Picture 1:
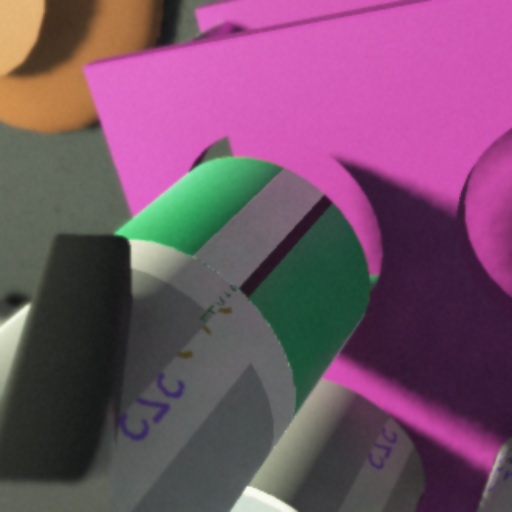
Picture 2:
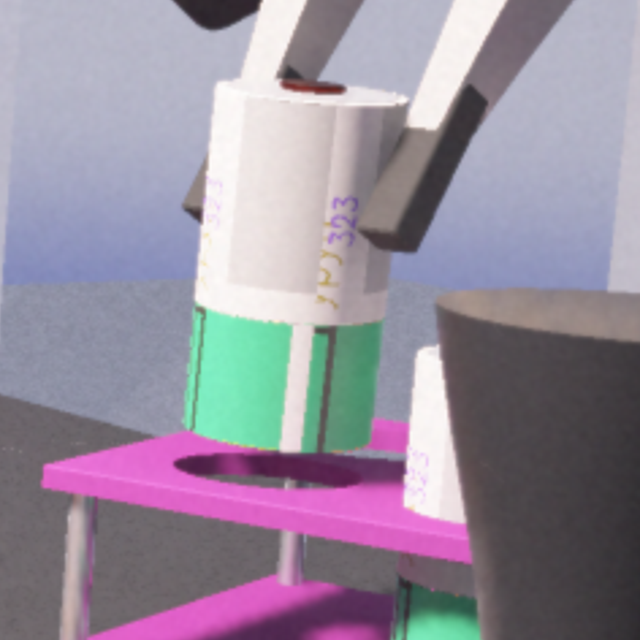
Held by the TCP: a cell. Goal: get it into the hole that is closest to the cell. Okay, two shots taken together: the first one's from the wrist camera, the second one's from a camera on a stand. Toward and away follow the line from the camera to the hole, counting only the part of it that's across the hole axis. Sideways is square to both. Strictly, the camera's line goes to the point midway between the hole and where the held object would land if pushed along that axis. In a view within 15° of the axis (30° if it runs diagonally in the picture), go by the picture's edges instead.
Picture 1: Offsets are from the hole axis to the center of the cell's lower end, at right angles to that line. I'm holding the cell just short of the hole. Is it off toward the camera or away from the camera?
It's off toward the camera.

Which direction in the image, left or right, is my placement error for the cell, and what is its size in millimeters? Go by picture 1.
Right, 1.2 mm

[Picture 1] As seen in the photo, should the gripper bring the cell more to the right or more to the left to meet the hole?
It should bring it more to the left.

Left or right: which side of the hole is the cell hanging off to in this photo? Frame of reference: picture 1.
right

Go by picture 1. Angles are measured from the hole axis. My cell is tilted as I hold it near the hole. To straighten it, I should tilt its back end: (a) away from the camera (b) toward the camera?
b
